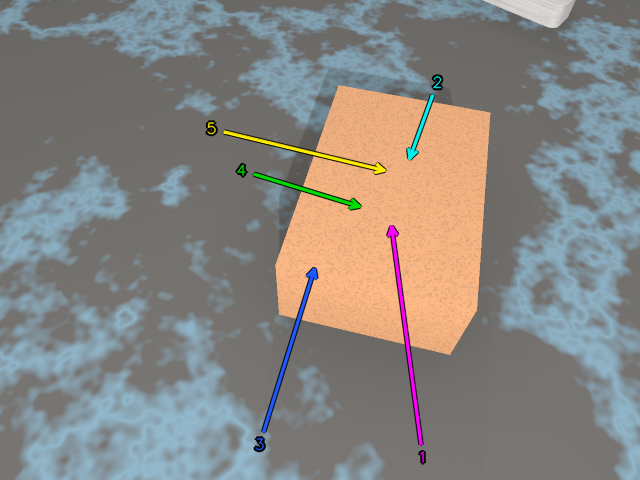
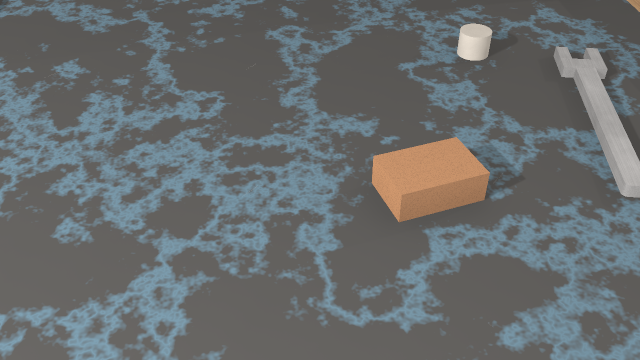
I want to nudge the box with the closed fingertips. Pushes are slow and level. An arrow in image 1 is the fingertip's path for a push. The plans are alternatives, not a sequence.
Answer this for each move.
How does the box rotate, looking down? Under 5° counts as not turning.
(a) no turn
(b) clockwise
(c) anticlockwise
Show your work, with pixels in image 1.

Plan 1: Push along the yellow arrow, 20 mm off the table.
Center of mass: (389, 208)
Path: (224, 132) to (384, 170)
Looking along the push, its line passes 14 mm left of the center of mass.
Pushing on the left turns it clockwise.
Answer: b

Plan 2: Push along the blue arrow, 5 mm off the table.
Center of mass: (389, 208)
Path: (263, 431) to (314, 269)
Looking along the push, its line passes 21 mm left of the center of mass.
Pushing on the left turns it clockwise.
Answer: b
